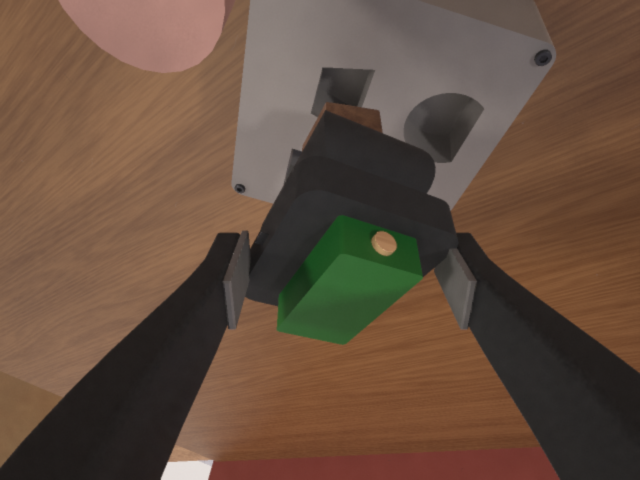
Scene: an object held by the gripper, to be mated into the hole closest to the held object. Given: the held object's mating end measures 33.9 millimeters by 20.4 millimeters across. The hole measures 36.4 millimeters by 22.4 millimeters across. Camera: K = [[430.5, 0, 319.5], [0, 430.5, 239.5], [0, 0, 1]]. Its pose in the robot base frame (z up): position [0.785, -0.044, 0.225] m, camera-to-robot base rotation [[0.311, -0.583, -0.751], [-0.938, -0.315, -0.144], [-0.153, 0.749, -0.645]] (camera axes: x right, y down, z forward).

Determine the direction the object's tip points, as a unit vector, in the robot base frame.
[-0.02, 0.16, -0.99]
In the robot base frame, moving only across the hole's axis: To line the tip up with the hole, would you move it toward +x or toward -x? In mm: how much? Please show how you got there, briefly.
Move to the right ≈ -1.8 mm, along [0.16, -0.99, 0.00]
Move further from the camera ≈ 3.7 mm, along [-0.99, -0.16, 0.00]
x: -1.8 × 0.16 + 3.7 × -0.99 = -4.0 mm
Final answer: 4.0 mm -x
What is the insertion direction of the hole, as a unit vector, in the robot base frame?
[0.00, 0.00, -1.00]
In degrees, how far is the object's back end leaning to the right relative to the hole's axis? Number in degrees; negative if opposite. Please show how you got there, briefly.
Tip at (336, 131)
50 mm back along its center line: (339, 223)
If it were straight, that would be at (317, 219)
The difference has a component of 23.2 px to the right
At about 2.97 px/mm, that's 23.2 / 2.97 = 7.8 mm
Its back end leans asin(7.8 / 50) = 9° that way, so its tip points to the left
Final answer: 9
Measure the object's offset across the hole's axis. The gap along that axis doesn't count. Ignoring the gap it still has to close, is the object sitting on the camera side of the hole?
Yes
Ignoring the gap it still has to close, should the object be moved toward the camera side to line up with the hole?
No
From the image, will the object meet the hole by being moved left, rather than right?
Yes
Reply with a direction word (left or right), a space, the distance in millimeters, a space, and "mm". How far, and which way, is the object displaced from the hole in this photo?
right 1.8 mm
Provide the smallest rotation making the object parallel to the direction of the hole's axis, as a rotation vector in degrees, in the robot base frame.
[-9, -1, 0]
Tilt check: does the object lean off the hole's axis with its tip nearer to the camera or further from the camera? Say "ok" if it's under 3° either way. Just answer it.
ok
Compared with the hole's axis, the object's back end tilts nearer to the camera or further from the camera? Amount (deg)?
1° further
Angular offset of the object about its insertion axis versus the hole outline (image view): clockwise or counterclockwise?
clockwise
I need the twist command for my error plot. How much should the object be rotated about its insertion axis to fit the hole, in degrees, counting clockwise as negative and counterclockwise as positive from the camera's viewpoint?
12°
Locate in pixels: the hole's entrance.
(339, 98)
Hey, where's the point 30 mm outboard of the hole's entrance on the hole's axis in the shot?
(330, 136)
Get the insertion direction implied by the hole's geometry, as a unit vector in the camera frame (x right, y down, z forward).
[0.15, -0.75, 0.64]
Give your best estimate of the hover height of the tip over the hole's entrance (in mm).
30.7
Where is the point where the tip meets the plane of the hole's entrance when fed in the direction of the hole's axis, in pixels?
(344, 92)
